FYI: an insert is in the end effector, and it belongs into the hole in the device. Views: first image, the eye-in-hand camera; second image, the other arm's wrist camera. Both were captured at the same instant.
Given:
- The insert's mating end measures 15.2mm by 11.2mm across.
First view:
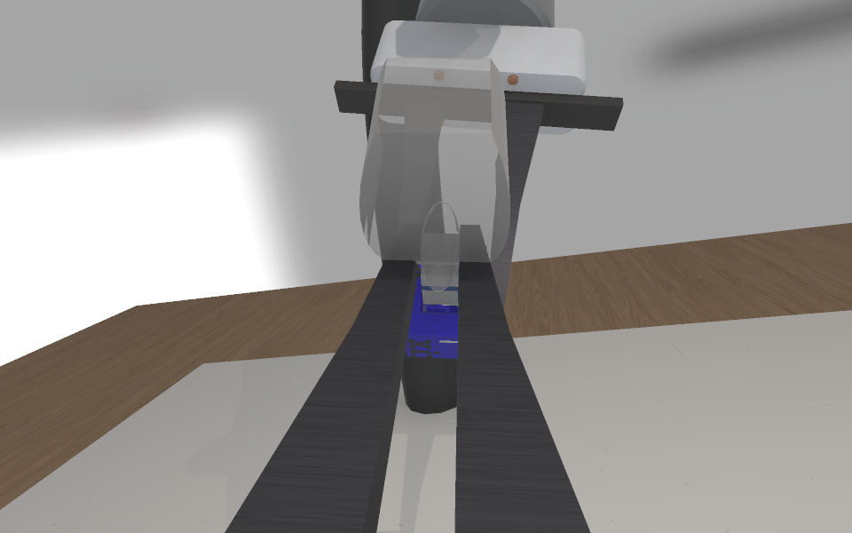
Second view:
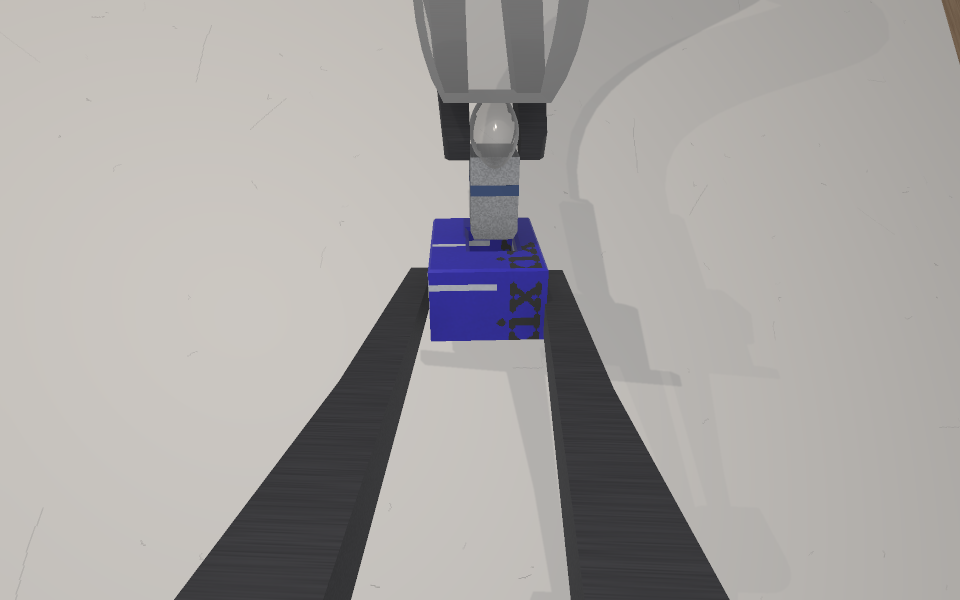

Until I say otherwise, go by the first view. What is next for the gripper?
It's lined up and straight, so guide it straight in.

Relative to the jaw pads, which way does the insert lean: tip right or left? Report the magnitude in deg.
0°
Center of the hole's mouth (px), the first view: (441, 290)
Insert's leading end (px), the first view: (441, 287)
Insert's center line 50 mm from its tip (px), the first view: (438, 186)
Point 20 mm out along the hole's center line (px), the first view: (440, 257)
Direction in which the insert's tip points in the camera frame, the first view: [0.04, 0.55, 0.84]
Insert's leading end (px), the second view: (492, 230)
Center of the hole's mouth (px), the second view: (492, 238)
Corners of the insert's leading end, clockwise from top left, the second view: (472, 222), (508, 221), (512, 239), (474, 239)
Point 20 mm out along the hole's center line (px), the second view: (492, 159)
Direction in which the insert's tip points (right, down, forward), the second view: [0.00, 0.89, 0.46]
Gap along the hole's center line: 2.1 mm
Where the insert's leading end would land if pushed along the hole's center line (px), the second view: (492, 238)
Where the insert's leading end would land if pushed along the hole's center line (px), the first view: (441, 290)
